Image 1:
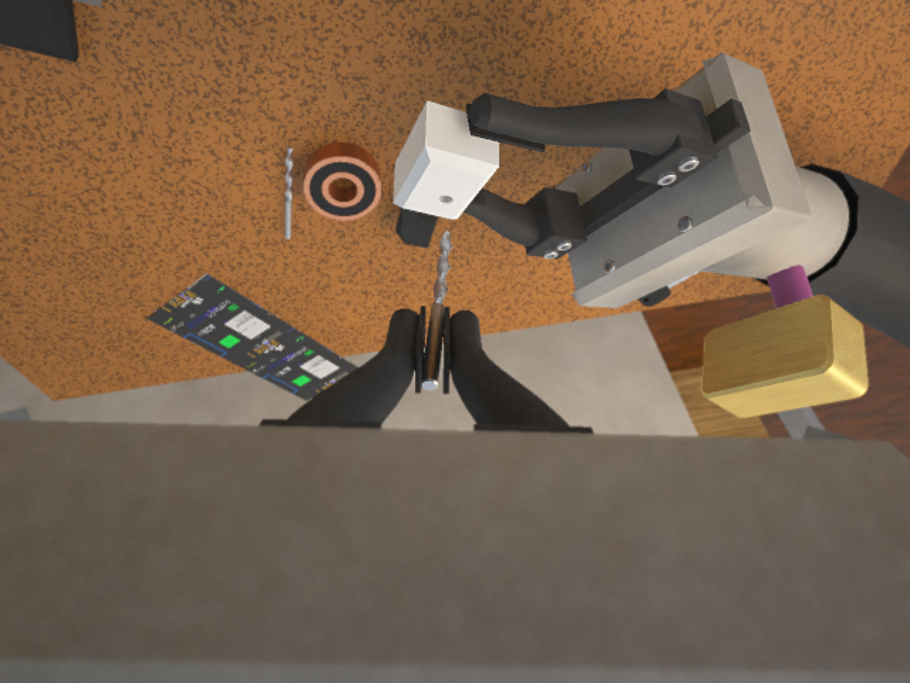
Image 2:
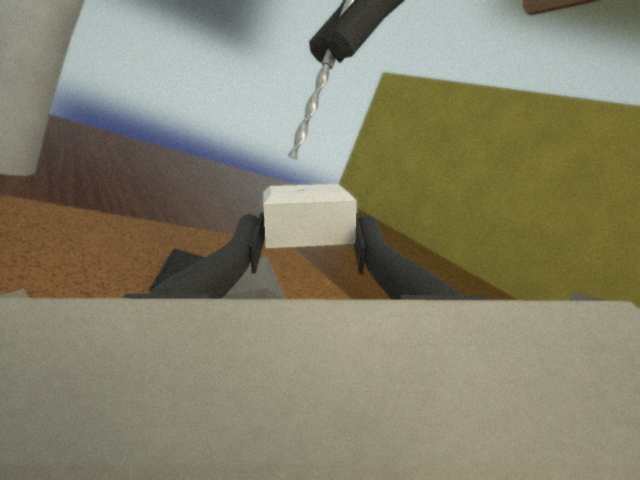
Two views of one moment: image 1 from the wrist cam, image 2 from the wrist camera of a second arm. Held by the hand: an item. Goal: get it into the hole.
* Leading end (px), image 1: [447, 236]
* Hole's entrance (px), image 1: [445, 200]
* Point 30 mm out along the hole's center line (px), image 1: [442, 296]
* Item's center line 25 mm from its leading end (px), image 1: [440, 293]
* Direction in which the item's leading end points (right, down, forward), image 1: [0.06, -0.69, 0.72]
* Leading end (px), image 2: [292, 157]
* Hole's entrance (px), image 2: [298, 190]
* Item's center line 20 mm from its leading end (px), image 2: [314, 98]
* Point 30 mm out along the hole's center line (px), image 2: [295, 92]
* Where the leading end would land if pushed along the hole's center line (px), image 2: [293, 191]
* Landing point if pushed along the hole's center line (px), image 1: [448, 204]

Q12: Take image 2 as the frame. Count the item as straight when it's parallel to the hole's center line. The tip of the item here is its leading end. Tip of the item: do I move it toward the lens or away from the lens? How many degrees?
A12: Away from the lens, 15°

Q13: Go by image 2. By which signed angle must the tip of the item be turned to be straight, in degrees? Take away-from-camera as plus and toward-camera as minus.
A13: +15°

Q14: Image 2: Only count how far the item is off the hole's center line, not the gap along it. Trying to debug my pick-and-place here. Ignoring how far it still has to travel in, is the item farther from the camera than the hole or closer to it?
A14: Closer

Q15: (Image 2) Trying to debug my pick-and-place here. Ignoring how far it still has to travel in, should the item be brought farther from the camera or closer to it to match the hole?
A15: Farther

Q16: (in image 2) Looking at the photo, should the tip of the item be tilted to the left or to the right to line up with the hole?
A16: To the right.
